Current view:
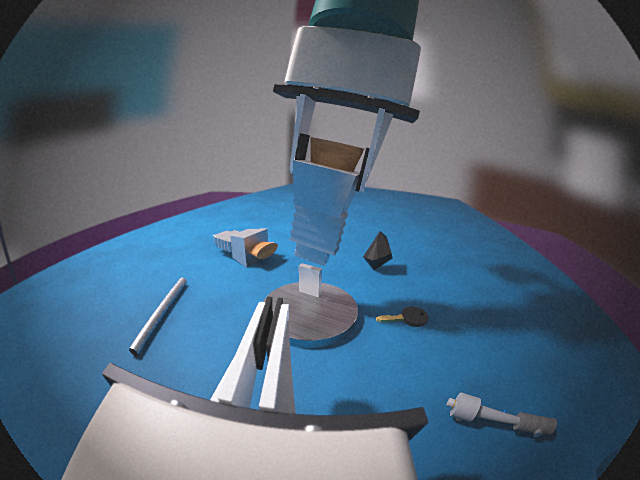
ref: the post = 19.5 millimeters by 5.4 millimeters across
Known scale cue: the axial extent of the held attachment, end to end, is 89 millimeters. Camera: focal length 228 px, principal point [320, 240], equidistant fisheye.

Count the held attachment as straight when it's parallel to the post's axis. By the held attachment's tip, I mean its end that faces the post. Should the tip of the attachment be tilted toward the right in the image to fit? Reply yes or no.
yes
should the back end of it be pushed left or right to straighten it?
left
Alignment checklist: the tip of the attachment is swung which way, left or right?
left
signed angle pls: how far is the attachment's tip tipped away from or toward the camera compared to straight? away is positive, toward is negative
+5°
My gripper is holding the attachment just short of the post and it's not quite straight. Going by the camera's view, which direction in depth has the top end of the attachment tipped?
Toward the camera
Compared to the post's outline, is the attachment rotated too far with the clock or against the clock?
against
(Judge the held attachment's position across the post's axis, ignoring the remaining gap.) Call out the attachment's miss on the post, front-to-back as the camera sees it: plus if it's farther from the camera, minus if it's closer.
-7 mm
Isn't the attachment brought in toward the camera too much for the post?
Yes
